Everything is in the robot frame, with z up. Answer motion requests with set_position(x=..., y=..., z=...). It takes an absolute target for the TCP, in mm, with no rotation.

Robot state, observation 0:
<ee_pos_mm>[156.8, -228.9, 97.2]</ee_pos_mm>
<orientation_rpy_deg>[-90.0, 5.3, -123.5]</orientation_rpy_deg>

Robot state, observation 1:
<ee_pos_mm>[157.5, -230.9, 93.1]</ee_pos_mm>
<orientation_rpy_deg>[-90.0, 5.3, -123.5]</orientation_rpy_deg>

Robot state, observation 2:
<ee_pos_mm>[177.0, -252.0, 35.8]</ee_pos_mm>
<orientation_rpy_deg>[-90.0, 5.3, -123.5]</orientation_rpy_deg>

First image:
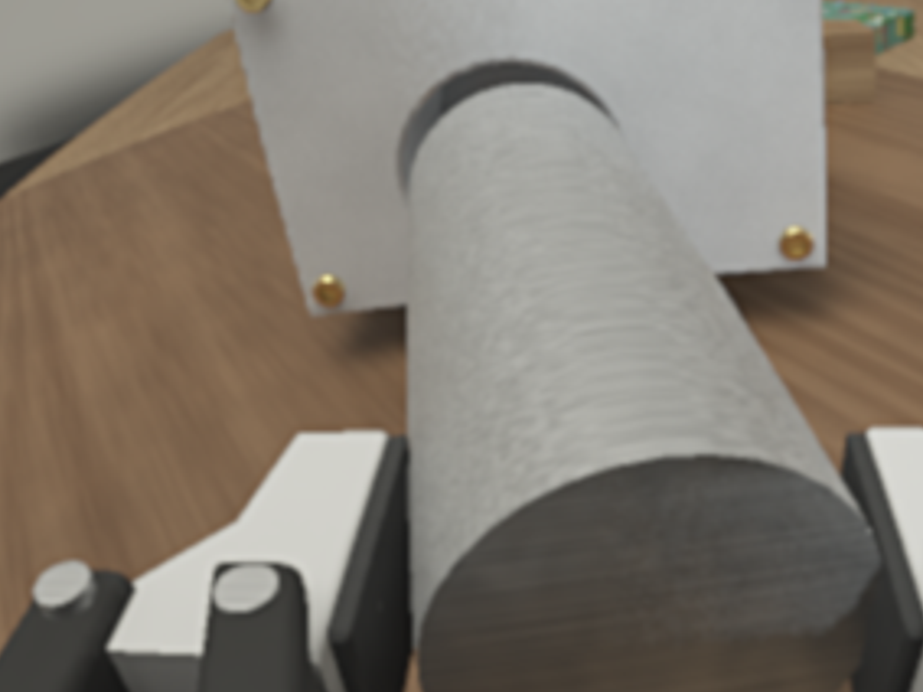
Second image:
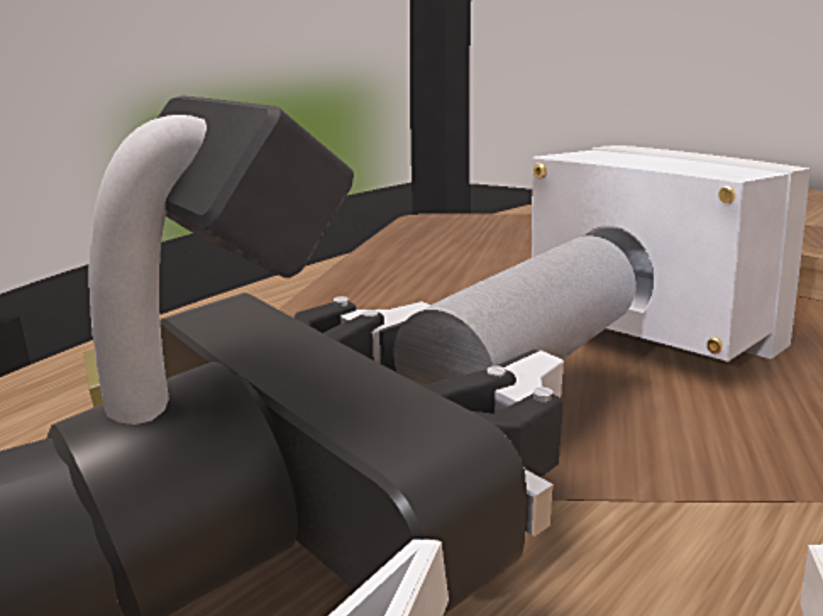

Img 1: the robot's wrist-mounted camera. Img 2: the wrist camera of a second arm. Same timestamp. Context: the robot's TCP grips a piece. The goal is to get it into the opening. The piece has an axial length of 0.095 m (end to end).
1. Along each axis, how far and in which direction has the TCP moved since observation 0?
[20.2, -23.1, -61.4]
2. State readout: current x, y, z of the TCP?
[177.0, -252.0, 35.8]
